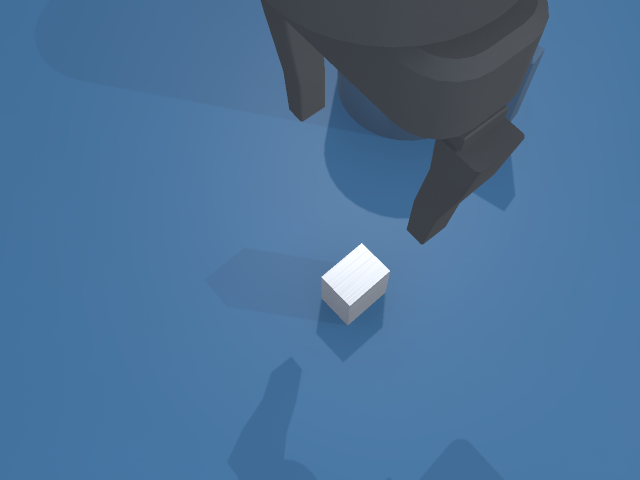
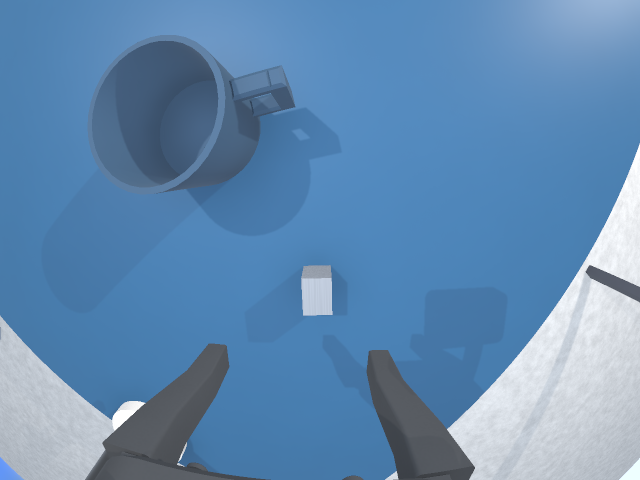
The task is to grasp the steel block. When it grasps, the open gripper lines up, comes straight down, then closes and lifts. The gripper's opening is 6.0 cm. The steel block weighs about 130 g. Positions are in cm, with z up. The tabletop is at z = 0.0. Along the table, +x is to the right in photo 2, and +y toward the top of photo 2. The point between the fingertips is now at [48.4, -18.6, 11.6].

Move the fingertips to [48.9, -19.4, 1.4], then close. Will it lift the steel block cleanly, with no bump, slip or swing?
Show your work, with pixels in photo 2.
Open fingertips: [274, 290] and [356, 292]
Their height above the table: 1.4 cm
Way in: clear.
The fingers overlap it by 1.5 cm from their tips.
Width at the pads: 2.0 cm
Once gripped, the pads press on it head-on.
Weight: about 130 g
Center of mass: [317, 289], 0.2 cm horizontally from the middle of where it's gripped
The pads can hold that.
Answer: Yes
